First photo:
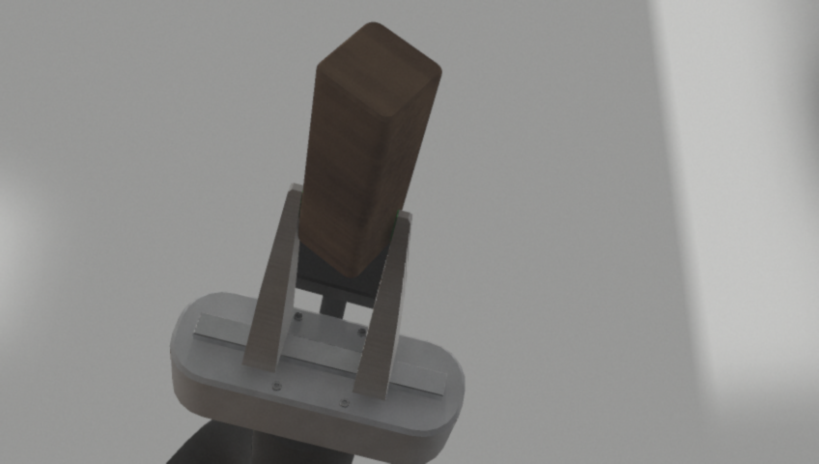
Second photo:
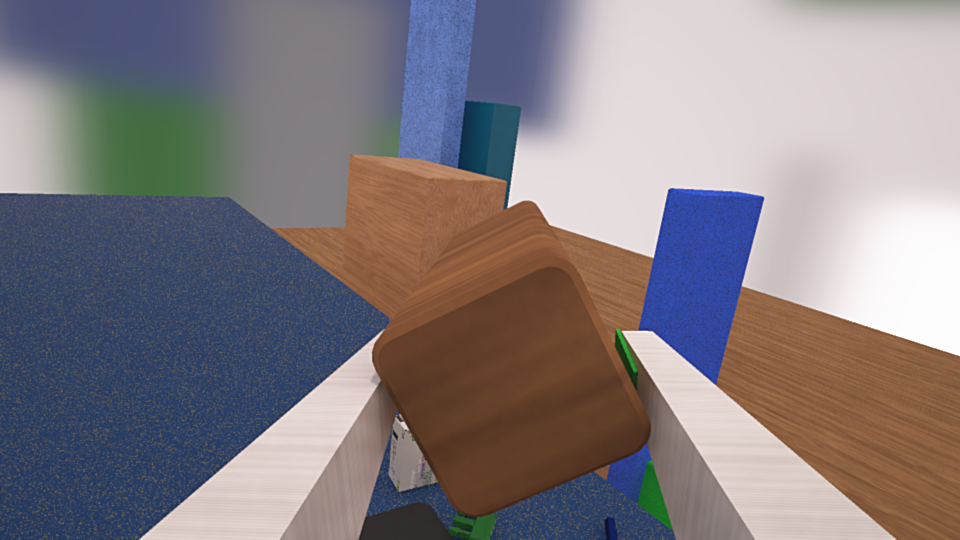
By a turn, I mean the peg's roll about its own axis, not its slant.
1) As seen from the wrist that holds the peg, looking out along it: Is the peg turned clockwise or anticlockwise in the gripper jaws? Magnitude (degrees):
Anticlockwise, 26°
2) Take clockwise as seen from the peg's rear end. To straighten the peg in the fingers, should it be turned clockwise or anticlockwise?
Clockwise
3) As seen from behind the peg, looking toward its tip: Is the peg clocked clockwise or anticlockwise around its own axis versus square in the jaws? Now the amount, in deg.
Anticlockwise, 26°
